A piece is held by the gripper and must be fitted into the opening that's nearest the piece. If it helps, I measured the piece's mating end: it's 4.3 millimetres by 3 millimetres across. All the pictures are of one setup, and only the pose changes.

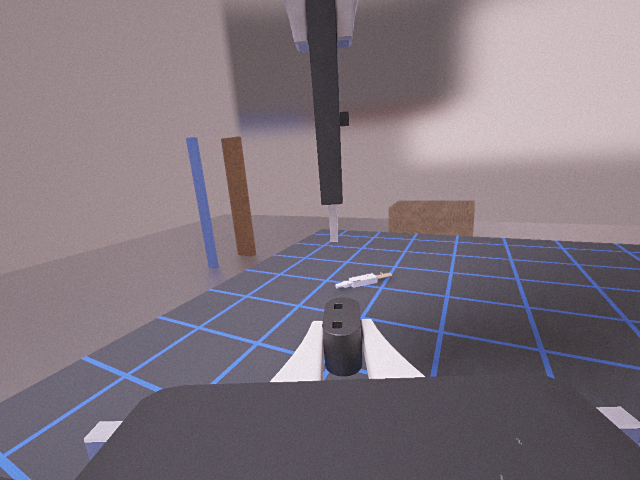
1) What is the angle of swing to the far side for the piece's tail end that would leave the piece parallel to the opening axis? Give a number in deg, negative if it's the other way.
0.0
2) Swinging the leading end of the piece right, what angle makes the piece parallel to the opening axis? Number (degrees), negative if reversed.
0.0
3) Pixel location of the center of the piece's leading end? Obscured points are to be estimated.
(334, 240)
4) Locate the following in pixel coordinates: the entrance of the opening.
(338, 305)
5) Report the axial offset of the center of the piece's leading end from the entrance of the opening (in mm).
28.8

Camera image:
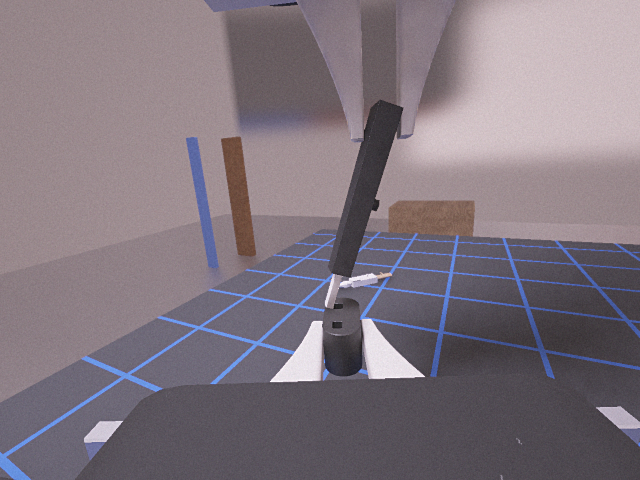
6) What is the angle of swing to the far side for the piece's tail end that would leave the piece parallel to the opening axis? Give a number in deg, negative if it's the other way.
-6.5
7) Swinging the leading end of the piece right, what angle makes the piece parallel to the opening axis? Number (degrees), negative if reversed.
19.0
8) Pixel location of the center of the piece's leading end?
(328, 306)
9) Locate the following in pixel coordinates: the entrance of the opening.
(338, 305)
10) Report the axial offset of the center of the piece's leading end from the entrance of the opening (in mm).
1.2
